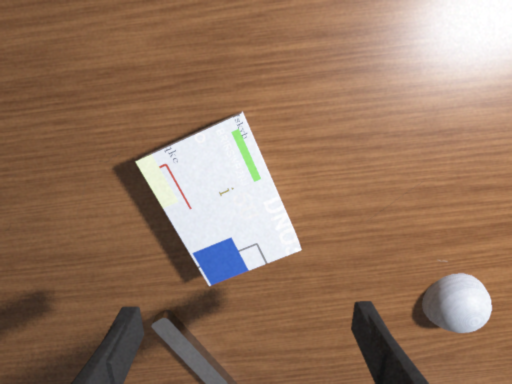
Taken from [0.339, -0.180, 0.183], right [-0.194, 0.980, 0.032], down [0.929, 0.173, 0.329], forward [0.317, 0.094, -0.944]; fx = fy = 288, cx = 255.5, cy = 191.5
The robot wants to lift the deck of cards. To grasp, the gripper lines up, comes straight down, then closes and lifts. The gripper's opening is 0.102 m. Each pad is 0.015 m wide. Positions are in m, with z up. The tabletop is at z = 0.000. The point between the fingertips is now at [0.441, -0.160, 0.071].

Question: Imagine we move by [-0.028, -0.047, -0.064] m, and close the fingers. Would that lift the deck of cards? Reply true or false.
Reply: false
